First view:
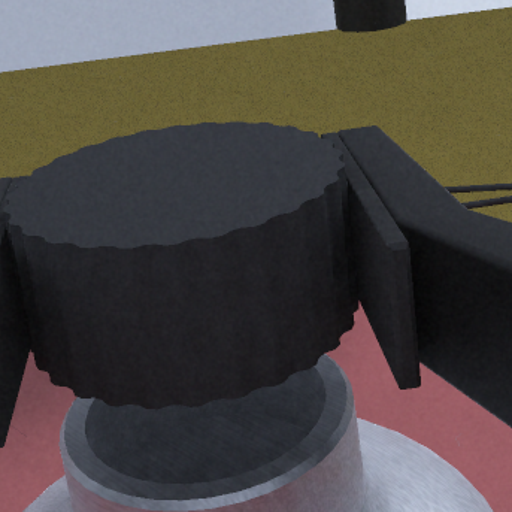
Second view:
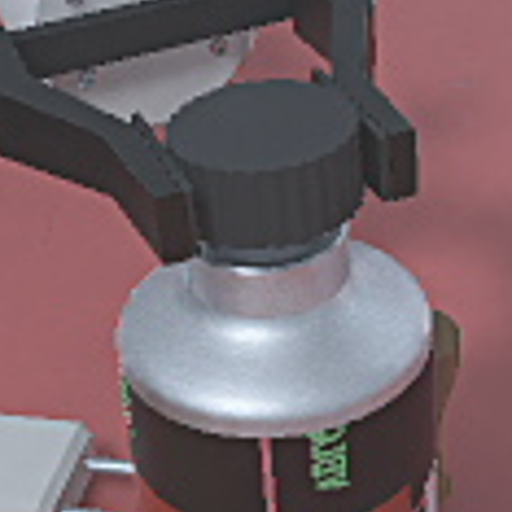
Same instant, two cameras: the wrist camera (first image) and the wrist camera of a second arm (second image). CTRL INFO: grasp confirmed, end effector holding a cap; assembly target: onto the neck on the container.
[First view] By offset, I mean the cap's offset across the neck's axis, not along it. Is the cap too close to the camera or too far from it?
Too far
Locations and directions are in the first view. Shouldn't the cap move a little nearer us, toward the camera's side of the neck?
Yes
